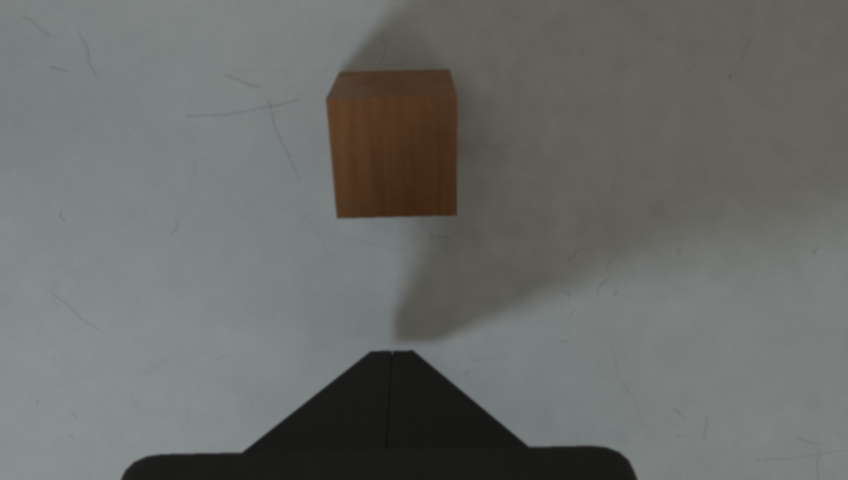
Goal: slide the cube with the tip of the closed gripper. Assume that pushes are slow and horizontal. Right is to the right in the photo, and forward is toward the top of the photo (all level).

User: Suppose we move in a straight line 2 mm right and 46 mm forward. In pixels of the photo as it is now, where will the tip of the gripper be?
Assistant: (396, 165)

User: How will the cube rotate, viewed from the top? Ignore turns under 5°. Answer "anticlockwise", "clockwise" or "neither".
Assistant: neither
